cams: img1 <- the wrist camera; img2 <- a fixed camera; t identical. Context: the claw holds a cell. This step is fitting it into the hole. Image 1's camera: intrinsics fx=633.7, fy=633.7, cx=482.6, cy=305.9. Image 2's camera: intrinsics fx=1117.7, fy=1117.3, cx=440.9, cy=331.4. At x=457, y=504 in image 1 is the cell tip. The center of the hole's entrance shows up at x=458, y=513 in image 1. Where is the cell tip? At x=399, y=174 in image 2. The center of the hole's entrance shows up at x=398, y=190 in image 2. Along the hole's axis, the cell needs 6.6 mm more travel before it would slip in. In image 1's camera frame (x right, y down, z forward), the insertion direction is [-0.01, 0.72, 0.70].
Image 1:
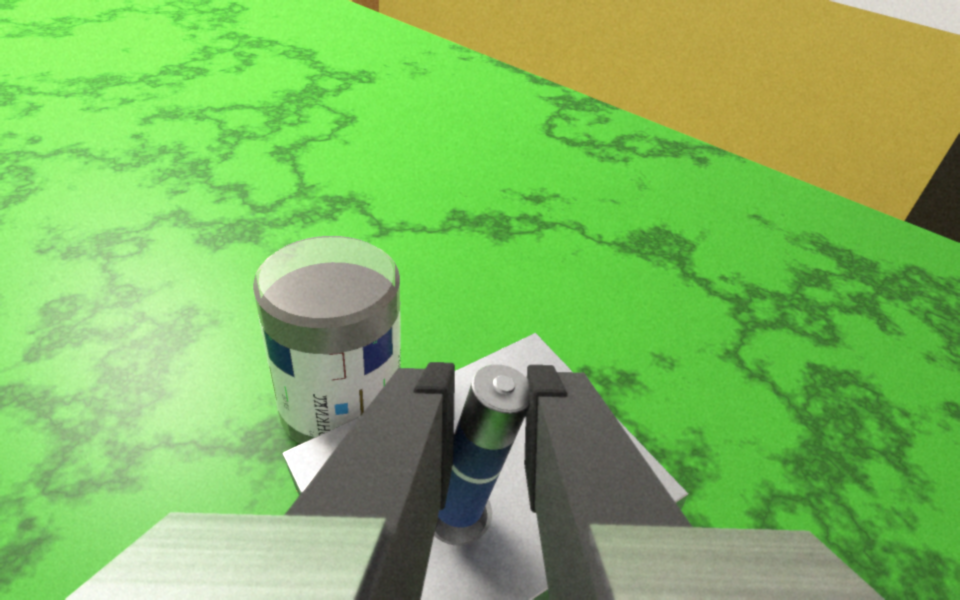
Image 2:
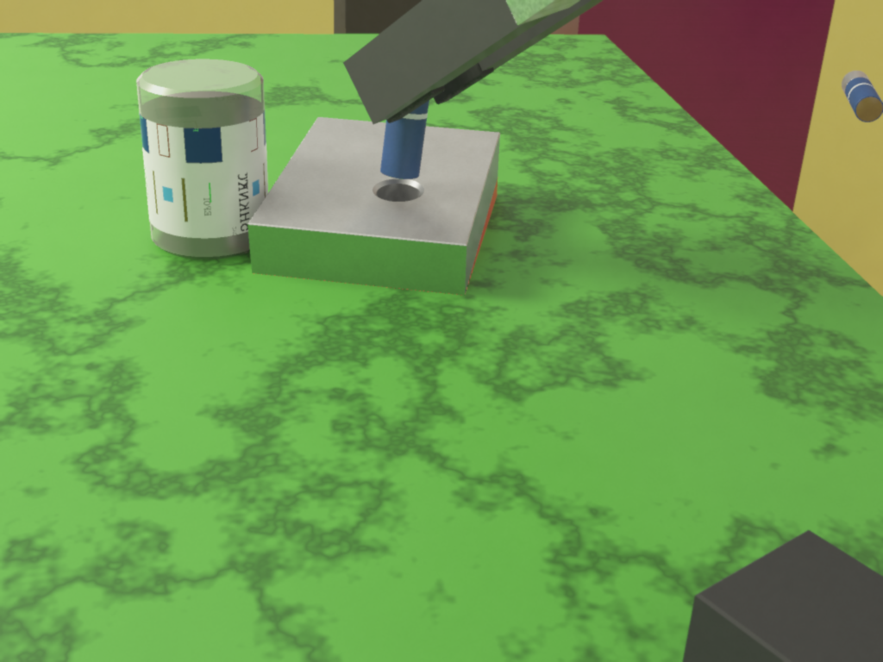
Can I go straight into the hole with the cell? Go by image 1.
Not yet. Tilt the cell's rear end 13 degrees left, pivoting on its tip. Shift the cell 1 mm away from the camera. Then guide it straight in.
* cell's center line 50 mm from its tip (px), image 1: x=503, y=386
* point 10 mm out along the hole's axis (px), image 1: x=458, y=495
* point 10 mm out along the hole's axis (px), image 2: x=398, y=165
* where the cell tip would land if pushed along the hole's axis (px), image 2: x=399, y=190
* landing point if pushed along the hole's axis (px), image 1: x=458, y=515
